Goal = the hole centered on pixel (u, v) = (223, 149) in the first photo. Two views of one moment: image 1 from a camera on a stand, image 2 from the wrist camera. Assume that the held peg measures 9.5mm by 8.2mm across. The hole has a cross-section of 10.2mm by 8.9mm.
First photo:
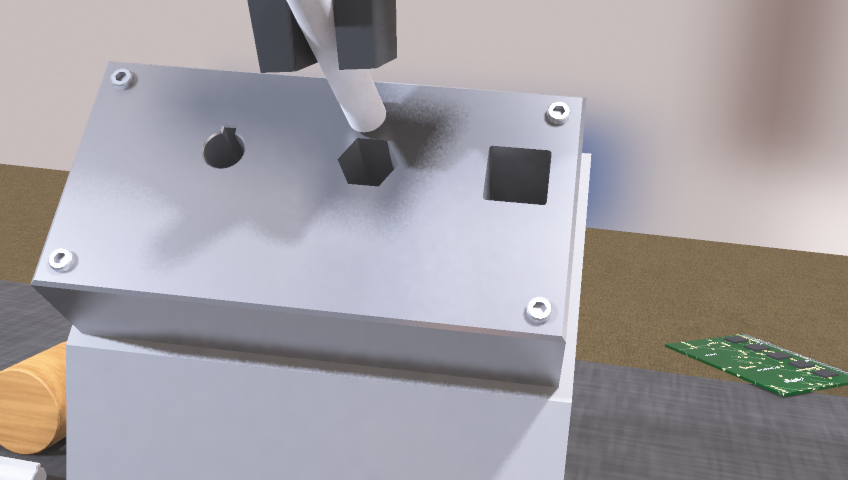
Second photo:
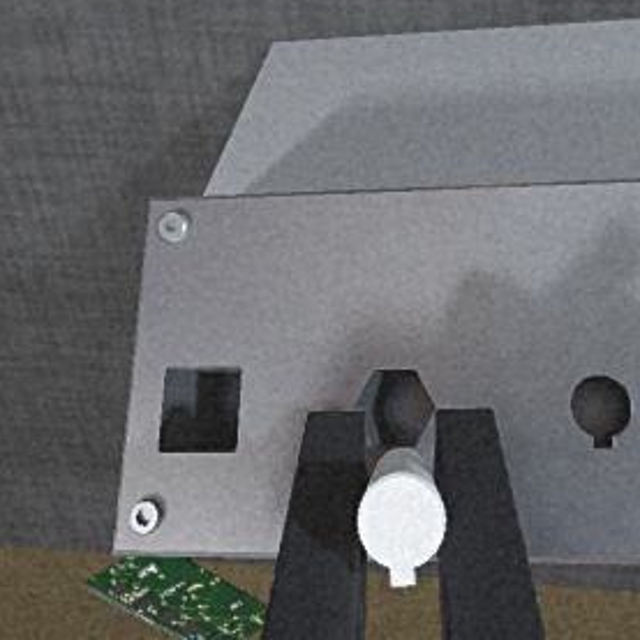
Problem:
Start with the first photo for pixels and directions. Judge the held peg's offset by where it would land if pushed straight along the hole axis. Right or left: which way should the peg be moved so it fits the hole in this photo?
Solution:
left

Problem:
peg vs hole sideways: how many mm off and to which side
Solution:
31 mm, right

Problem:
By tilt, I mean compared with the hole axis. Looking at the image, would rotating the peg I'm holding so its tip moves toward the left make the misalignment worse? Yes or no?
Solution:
No

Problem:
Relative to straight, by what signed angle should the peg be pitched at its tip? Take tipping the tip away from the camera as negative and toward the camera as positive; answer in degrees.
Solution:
-5°
